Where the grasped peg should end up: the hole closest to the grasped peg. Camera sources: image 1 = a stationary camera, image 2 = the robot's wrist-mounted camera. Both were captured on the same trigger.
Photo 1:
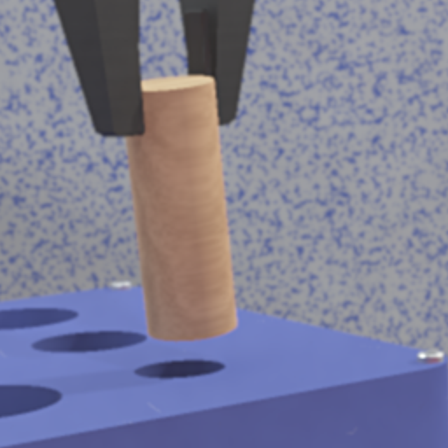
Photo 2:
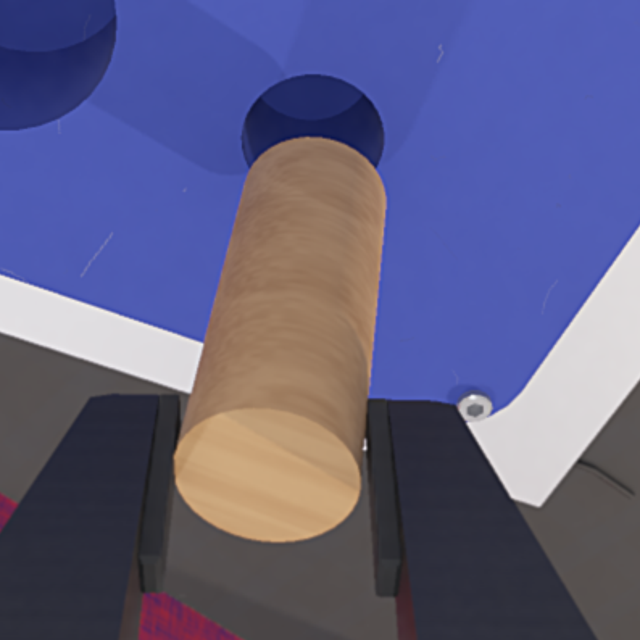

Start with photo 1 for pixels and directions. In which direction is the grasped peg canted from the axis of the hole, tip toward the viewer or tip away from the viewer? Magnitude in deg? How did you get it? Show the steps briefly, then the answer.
If it were straight, the grasped peg would be seen about 80° from end-on
It's seen about 74° from end-on
Its tail end leans 80 - 74 = 6° toward the viewer, so its tip points away from the viewer
Answer: Away, 6°
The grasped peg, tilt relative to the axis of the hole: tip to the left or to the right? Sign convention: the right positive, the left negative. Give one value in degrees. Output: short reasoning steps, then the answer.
Tip at [192, 328]
30 mm back along its center line: [176, 176]
If it were straight, that would be at [182, 173]
The difference has a component of 6.2 px to the left
At about 5.29 px/mm, that's 6.2 / 5.29 = 1.2 mm
Its tail end leans asin(1.2 / 30) = 2° that way, so its tip points to the right
Answer: 2
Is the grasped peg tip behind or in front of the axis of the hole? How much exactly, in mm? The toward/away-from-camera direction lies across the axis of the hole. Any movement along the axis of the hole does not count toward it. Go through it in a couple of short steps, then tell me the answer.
Photo 1: tip at [192, 328], hole at [179, 368]
Photo 2: tip at [314, 200], hole at [312, 141]
Let g be the gap along the axis, d the offset away from photo 1's camera, and s the offset to the right in photo 1
s ≈ 2.9 mm
In photo 1 it looks 7.7 mm out along the axis: 0.98 g + 0.2 d = 7.7
In photo 2 it looks 0.0 mm across the axis (right is positive): 0.8 d + 0.61 s = 0.0
Solving: g = 8.3 mm, d = -2.2 mm
Answer: In front, 2.2 mm
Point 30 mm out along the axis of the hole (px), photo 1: [169, 216]
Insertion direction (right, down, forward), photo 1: [0.05, 0.98, 0.20]
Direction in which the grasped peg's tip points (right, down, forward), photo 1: [0.07, 0.95, 0.31]
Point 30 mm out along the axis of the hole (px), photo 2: [316, 275]
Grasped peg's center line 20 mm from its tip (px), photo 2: [297, 299]
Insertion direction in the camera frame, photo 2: [-0.01, -0.63, 0.78]
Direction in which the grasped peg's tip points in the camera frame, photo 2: [0.10, -0.66, 0.75]
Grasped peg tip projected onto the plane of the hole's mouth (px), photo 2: [313, 167]
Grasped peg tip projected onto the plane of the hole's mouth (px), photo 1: [195, 370]
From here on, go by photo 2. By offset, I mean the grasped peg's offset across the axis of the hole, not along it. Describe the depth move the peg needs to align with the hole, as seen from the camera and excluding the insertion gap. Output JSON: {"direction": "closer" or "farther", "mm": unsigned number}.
{"direction": "closer", "mm": 3.7}
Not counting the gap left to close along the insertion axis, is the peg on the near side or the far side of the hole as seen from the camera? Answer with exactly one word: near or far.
far
